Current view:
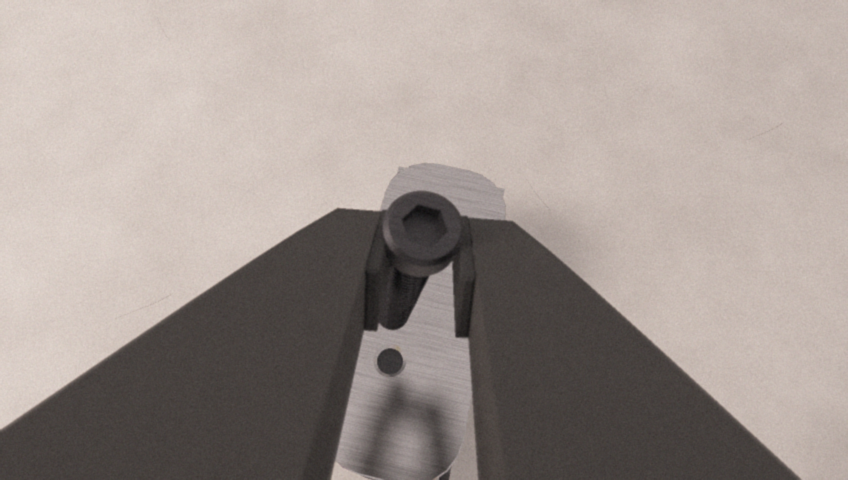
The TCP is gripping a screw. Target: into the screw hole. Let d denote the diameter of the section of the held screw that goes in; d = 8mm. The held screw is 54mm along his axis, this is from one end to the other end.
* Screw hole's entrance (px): (389, 360)
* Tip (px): (392, 314)
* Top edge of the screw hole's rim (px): (390, 347)
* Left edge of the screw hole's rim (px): (376, 360)
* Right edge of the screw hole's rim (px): (403, 360)
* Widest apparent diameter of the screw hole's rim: 27 px
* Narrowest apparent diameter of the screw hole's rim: 26 px
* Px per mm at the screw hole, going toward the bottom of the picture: 3.2
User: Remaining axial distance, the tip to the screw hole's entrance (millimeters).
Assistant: Can't tell exactly when looking along the axis: about 34 to 53 mm. A side view would help.
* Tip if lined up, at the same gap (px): (385, 316)
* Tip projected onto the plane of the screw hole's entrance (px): (395, 359)
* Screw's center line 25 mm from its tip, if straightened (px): (390, 277)
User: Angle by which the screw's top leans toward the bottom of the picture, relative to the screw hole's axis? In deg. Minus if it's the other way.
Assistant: 3
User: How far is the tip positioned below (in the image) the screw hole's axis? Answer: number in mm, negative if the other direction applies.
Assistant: -0.4
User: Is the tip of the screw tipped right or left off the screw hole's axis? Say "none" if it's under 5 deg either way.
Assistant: Left
